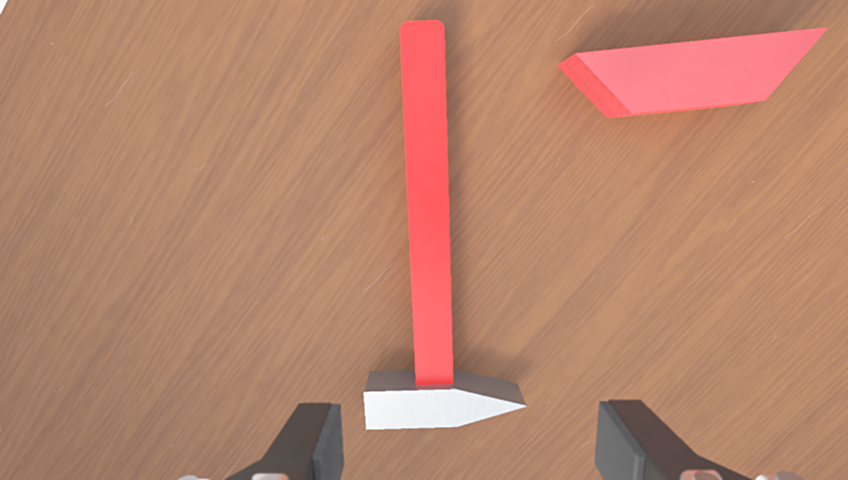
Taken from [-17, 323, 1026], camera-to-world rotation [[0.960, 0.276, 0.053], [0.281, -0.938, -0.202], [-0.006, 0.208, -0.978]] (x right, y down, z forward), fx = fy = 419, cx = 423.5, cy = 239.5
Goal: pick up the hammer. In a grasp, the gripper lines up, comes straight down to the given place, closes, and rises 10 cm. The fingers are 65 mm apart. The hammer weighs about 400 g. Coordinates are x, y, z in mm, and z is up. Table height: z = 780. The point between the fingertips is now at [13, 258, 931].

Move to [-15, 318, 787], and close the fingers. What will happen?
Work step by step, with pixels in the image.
Open fingertips: [370, 161] and [486, 160]
Their height above the table: 7 mm
Way in: clear.
The fingers overlap it by 12 mm from their tips.
Width at the pads: 21 mm
Once gripped, the pads press on it head-on.
Weight: about 400 g
Center of mass: [429, 376], 130 mm horizontally from the middle of where it's gripped
That's more twist than the pads can resist.
Answer: It swings in the fingers, since they grip too far from its center of mass.
